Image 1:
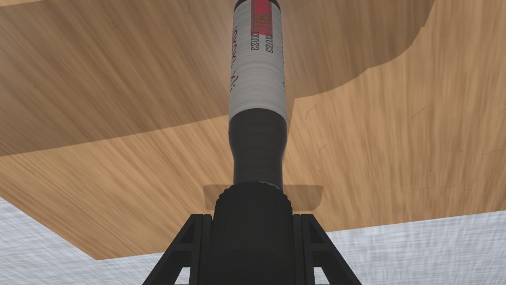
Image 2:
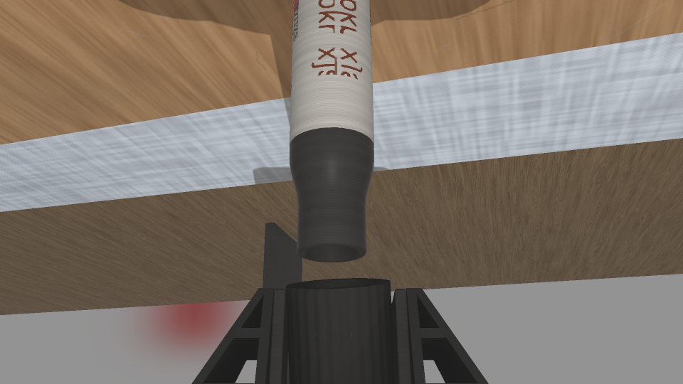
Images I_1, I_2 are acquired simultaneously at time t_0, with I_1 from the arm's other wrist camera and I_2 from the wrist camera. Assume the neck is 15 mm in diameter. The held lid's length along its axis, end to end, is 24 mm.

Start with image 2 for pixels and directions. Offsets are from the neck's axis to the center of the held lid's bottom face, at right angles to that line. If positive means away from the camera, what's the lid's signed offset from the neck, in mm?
+1.1 mm
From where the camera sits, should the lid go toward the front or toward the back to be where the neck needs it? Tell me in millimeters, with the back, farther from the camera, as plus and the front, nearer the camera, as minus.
-1.1 mm
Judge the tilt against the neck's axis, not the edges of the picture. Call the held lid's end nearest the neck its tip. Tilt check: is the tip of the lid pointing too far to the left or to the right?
left
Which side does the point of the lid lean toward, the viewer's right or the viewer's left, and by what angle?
The viewer's left, 2.6°
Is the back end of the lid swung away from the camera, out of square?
Yes
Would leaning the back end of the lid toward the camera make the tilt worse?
No
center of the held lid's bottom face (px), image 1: (253,210)
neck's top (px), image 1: (258,194)
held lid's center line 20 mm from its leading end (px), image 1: (250,266)
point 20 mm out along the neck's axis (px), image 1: (258,258)
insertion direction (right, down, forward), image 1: [0.00, -0.80, 0.60]
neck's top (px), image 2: (331,253)
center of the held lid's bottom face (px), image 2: (338,283)
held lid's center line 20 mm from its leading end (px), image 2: (342,379)
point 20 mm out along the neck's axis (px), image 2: (331,349)
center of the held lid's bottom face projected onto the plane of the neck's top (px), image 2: (337,255)
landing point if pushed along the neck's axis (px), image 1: (253,192)
